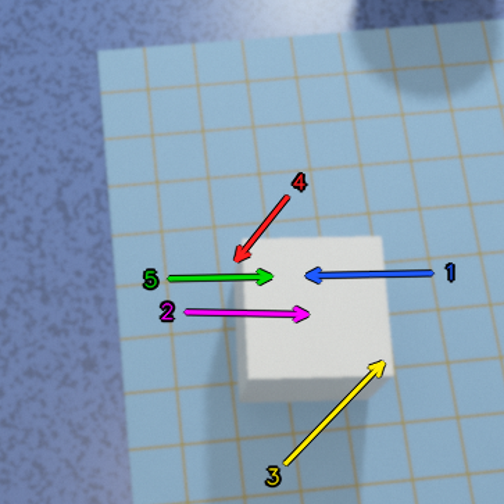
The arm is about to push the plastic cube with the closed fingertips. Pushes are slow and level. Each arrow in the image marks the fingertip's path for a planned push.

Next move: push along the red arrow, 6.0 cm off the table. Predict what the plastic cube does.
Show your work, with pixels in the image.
The push goes from (287, 197) to (237, 259).
In the image, it goes mostly down.
The center of mass is at (307, 322). Projected to the push's height, it's at (315, 308).
The push's line passes left of the center of mass.
Pushing down, left of the center of mass, turns it counterclockwise.
Answer: It slides, and turns counterclockwise by about 25° (seen from above).
